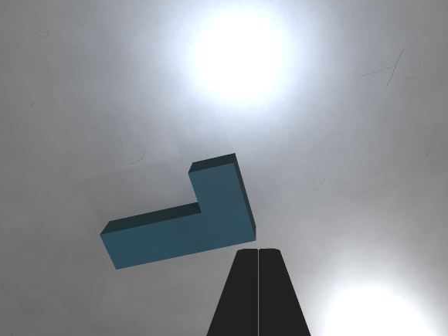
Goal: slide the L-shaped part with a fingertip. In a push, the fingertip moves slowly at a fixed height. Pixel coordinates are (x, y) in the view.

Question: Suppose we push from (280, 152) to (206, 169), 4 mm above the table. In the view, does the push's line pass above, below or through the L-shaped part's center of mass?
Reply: Above it

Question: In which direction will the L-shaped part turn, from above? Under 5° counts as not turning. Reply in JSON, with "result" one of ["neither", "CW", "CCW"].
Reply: {"result": "CCW"}
